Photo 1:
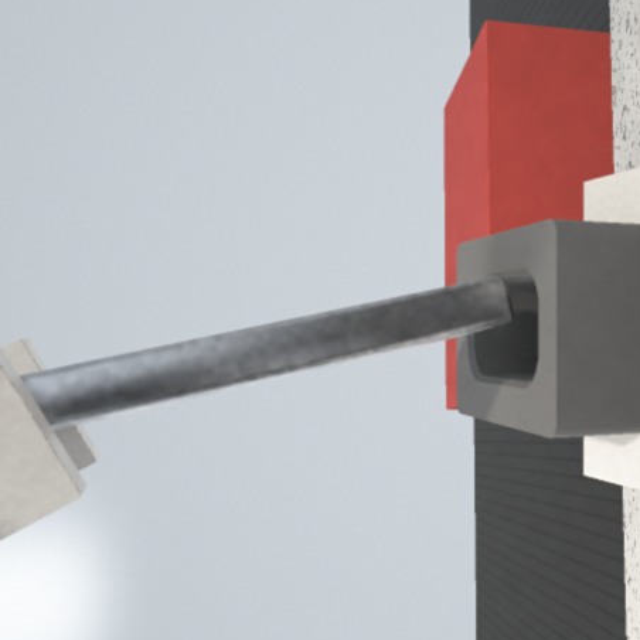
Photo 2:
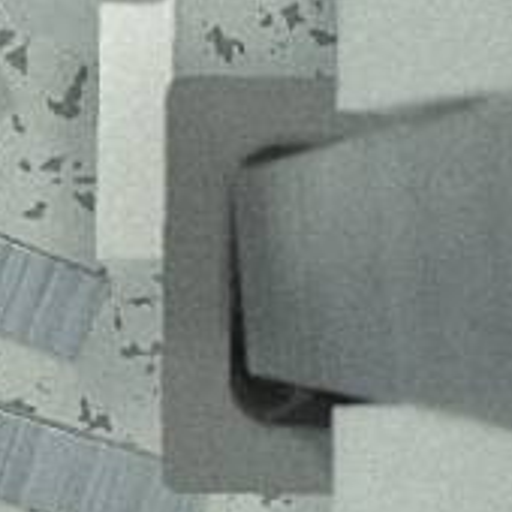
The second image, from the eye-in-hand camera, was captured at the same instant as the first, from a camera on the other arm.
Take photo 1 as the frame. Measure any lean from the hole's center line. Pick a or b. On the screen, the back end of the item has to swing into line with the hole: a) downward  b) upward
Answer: b
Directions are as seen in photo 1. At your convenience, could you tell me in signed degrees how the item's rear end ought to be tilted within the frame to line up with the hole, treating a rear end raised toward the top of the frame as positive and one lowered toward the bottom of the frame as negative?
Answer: +12°
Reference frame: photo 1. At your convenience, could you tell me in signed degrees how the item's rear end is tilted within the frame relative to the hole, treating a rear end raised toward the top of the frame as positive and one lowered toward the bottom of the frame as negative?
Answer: -12°
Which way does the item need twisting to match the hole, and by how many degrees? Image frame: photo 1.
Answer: Clockwise, 6°
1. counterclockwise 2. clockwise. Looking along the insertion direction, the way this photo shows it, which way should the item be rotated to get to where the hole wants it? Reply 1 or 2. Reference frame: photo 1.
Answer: 2
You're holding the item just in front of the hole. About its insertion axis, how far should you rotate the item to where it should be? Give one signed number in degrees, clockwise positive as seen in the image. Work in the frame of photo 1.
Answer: +6°
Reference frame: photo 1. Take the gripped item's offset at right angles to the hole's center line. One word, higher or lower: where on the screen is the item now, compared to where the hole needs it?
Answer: higher
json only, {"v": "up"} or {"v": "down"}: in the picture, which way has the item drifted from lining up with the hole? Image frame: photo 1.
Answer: {"v": "up"}
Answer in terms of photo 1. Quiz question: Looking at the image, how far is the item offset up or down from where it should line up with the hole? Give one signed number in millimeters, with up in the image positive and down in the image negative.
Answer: +3 mm
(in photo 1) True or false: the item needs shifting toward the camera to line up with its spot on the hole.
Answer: False
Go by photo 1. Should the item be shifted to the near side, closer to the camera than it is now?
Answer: No
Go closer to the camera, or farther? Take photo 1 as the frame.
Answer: Farther.
